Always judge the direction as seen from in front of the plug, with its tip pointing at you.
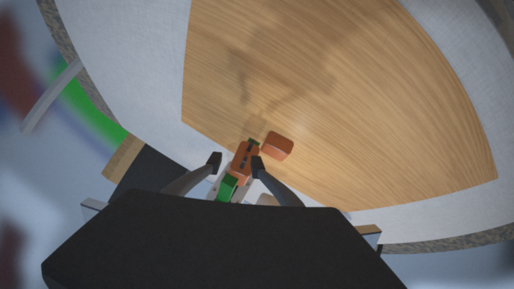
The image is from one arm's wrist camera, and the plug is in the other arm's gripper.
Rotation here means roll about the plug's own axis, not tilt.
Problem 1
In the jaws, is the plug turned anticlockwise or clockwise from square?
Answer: Anticlockwise
